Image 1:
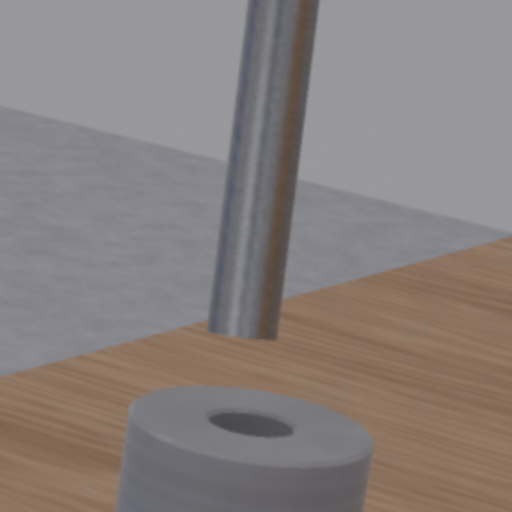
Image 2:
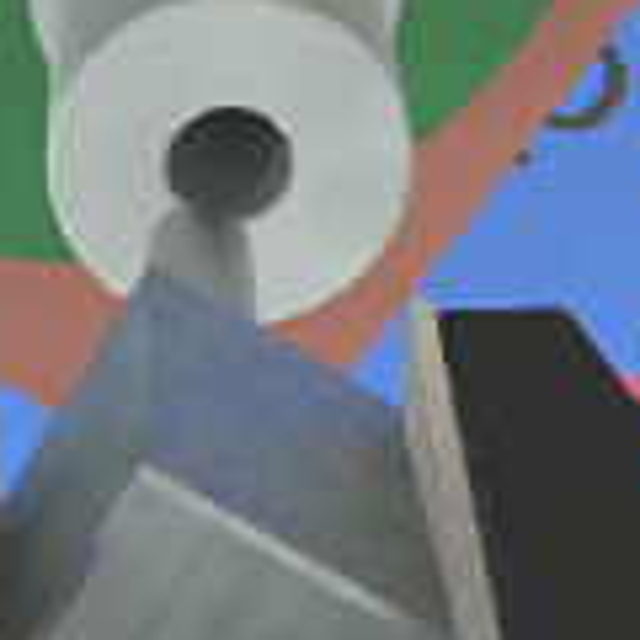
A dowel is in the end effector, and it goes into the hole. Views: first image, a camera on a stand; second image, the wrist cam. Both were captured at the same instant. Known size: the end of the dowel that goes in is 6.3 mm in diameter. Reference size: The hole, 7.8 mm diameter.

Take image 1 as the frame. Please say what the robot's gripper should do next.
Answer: Tilt the dowel's back end 11° nearer to the camera, pivoting on its leading end. Shift the dowel 2 mm to the right and 2 mm further from the camera. Then push it straight in.
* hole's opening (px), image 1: (251, 422)
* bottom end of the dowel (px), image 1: (241, 335)
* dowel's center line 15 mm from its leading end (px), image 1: (262, 167)
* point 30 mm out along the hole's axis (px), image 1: (300, 96)
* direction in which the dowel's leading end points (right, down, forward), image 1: [-0.12, 0.99, 0.02]
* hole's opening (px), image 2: (230, 167)
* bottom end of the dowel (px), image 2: (199, 255)
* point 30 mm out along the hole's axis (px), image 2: (249, 413)
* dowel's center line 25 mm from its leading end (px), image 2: (201, 388)
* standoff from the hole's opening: 8 mm
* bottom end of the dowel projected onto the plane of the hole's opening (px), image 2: (195, 193)
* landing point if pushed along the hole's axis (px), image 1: (228, 424)
